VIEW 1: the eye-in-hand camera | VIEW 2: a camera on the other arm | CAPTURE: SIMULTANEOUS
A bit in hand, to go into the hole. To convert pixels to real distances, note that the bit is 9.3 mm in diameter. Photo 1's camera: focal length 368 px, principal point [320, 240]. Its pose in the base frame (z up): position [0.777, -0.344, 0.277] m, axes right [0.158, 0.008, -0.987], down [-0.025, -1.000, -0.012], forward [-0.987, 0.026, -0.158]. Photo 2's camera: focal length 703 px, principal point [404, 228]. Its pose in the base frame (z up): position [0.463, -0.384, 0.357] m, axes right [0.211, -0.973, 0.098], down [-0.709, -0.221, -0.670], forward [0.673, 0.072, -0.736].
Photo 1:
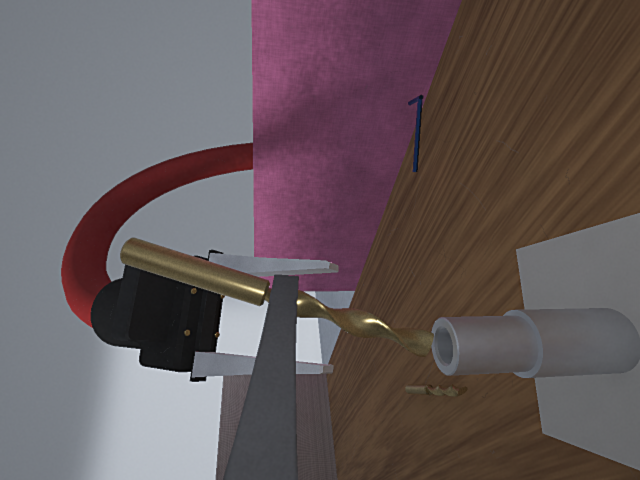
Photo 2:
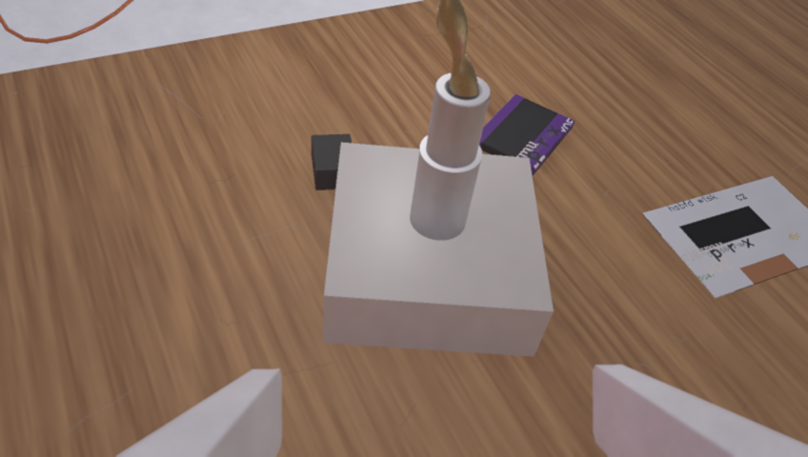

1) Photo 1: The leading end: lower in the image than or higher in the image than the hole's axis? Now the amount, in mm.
Higher, 0.4 mm

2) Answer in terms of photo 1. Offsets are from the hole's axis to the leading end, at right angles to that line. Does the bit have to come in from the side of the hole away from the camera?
Yes

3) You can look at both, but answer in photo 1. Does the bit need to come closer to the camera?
Yes.

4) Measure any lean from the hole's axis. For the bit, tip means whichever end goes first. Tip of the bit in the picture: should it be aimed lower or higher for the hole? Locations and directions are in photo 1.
higher

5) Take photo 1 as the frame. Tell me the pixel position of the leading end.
[428, 345]

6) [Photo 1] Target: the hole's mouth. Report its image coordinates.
[443, 345]

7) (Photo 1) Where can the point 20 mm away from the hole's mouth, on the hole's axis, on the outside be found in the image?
[386, 347]

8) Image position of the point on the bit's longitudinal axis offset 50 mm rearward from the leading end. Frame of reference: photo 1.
[293, 302]

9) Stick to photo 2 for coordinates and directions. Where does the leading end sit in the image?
[465, 92]

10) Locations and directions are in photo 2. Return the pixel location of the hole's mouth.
[463, 88]

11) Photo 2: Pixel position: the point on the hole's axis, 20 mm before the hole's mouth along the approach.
[473, 36]

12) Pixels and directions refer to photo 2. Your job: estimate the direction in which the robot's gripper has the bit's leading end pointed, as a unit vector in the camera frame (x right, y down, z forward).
[0.22, 0.65, 0.73]

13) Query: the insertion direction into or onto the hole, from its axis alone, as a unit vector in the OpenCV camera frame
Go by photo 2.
[-0.10, 0.67, 0.74]

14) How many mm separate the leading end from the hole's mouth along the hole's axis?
2.5 mm

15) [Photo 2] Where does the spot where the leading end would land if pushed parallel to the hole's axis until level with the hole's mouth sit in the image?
[464, 98]

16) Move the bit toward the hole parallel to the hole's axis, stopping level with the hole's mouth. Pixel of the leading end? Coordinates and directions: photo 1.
[435, 345]

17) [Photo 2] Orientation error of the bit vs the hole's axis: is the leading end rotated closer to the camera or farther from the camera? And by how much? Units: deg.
Farther, 4°

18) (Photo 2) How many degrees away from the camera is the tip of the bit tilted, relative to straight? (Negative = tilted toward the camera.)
4°
